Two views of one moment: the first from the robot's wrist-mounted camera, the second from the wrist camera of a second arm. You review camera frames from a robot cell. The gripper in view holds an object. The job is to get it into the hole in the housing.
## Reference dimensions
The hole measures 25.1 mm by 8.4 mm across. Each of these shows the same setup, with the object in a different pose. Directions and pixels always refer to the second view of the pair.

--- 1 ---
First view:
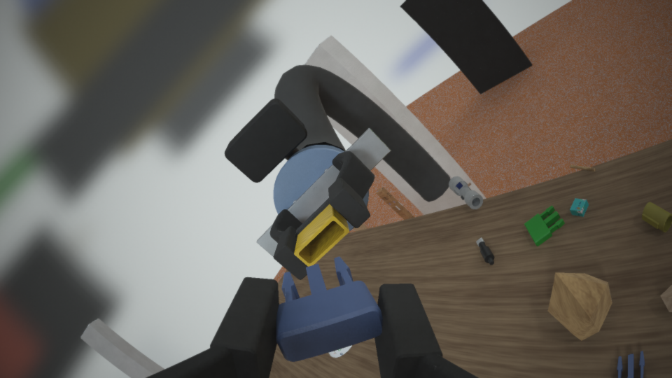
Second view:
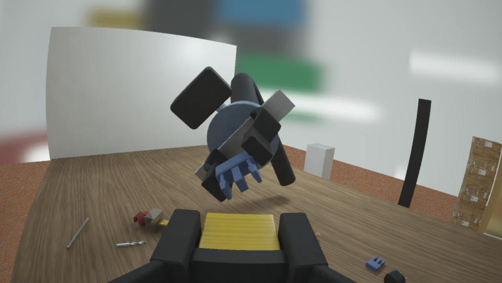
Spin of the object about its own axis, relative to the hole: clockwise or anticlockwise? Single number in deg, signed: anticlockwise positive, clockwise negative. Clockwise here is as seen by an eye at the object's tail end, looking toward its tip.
-30
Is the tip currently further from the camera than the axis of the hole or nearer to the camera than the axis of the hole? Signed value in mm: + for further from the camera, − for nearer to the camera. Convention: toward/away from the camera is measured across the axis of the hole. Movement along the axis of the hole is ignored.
-3
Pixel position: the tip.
(241, 185)
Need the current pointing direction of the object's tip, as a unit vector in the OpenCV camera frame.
[0.17, 0.20, -0.97]

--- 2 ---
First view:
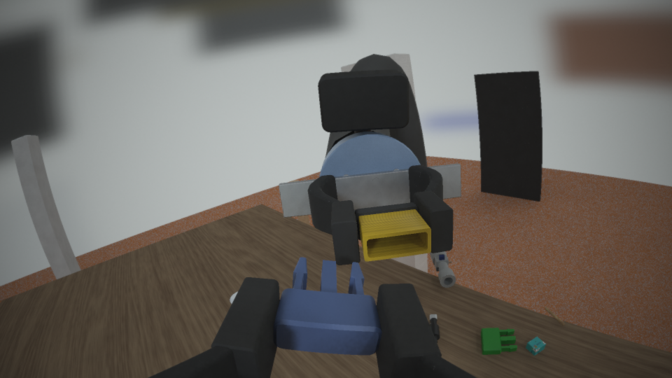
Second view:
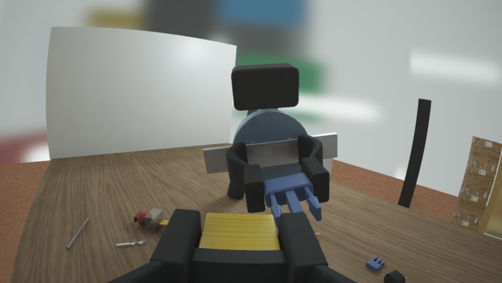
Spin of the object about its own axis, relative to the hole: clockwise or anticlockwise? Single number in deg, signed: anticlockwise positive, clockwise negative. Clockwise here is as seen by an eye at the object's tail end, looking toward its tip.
-13
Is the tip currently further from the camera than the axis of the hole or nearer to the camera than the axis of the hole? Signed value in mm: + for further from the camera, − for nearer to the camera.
9
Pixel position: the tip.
(299, 219)
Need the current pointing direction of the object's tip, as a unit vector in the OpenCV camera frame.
[0.04, 0.25, -0.97]

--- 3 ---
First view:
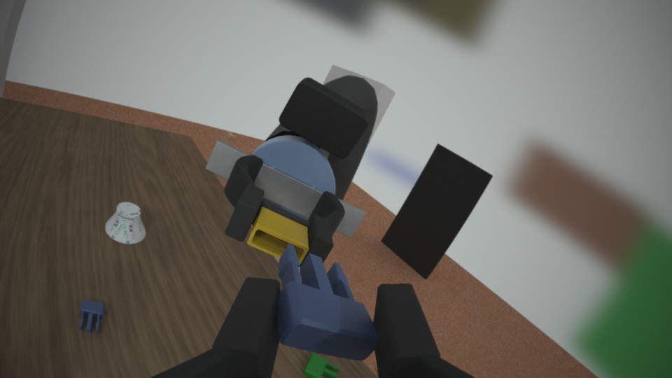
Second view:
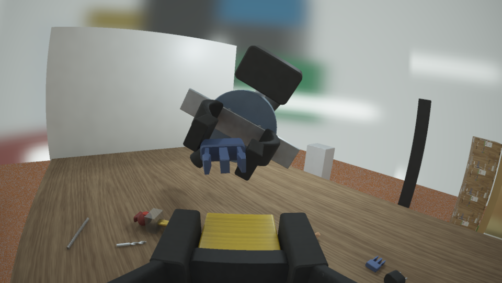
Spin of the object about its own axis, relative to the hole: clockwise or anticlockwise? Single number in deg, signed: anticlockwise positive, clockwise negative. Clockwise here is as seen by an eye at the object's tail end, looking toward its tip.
-2
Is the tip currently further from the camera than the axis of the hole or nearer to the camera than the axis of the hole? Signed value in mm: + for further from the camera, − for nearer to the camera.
-14
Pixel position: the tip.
(225, 166)
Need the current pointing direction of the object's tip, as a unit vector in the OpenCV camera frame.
[0.16, 0.25, -0.95]

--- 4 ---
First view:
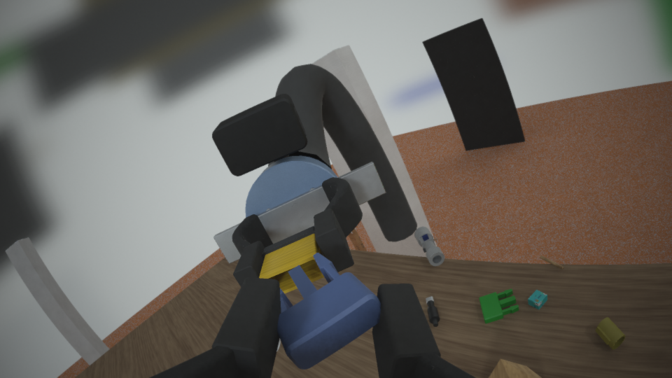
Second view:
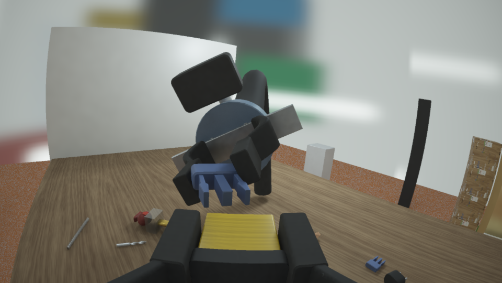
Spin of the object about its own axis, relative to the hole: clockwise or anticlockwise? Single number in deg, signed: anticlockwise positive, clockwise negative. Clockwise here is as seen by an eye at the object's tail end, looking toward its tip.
2
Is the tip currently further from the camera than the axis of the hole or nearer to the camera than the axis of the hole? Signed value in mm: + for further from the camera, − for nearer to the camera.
-6
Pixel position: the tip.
(227, 198)
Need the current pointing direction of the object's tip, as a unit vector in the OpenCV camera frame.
[0.31, 0.19, -0.93]

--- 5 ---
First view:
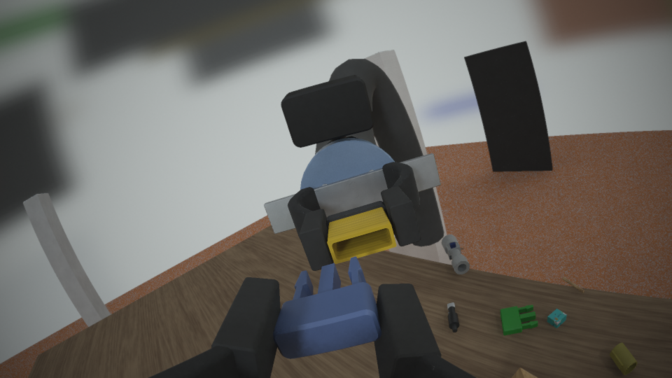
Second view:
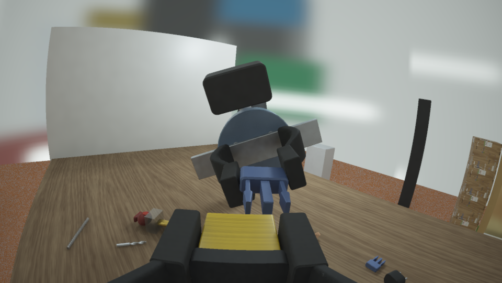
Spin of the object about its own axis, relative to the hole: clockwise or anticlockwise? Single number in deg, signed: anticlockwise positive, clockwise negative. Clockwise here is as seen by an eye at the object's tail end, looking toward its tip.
1
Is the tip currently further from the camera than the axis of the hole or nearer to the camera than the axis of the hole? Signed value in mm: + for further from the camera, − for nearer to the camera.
3
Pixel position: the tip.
(268, 208)
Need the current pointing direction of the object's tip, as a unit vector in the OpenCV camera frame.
[0.03, 0.30, -0.95]
